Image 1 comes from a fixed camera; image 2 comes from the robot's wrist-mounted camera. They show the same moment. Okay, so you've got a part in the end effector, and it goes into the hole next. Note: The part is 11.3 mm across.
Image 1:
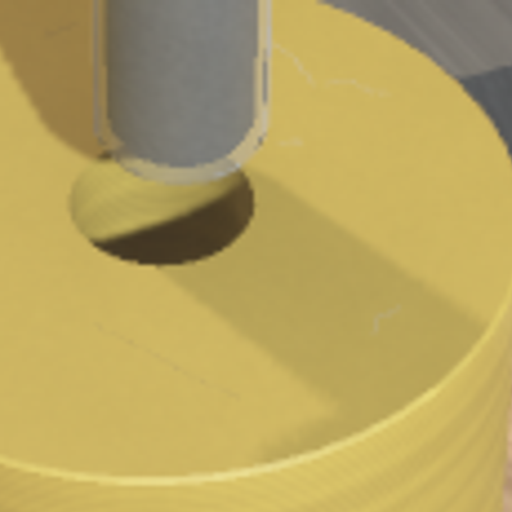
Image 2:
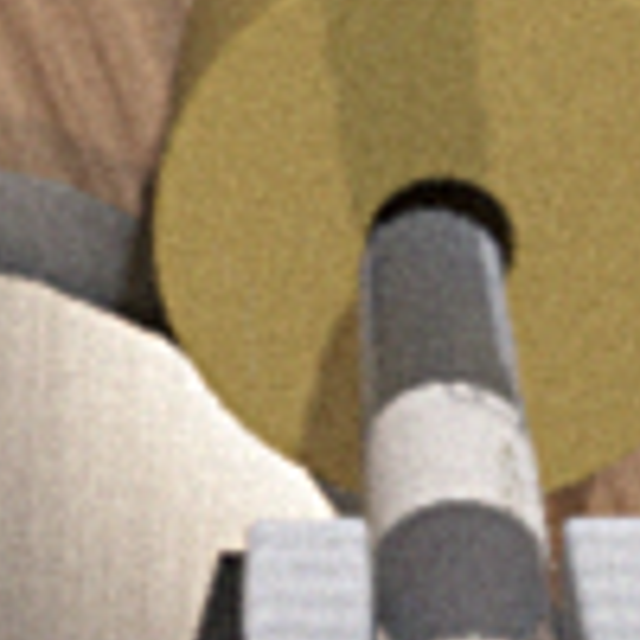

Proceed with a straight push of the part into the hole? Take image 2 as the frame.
No. Move the part 1.2 mm right. Then push it straight in.
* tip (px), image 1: (180, 131)
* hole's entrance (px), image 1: (161, 202)
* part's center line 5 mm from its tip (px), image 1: (181, 72)
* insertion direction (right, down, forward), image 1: [0.03, 0.61, 0.79]
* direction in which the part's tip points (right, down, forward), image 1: [0.03, 0.61, 0.79]
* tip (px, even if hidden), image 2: (428, 273)
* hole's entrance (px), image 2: (440, 246)
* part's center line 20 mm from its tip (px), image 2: (441, 397)
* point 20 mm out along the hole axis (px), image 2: (454, 364)
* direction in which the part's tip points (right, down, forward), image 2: [0.00, -0.27, 0.96]
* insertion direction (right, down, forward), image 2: [0.00, -0.27, 0.96]
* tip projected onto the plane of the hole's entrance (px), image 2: (425, 242)
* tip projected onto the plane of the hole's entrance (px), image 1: (180, 197)

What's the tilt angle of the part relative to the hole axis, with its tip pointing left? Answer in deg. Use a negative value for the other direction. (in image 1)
0
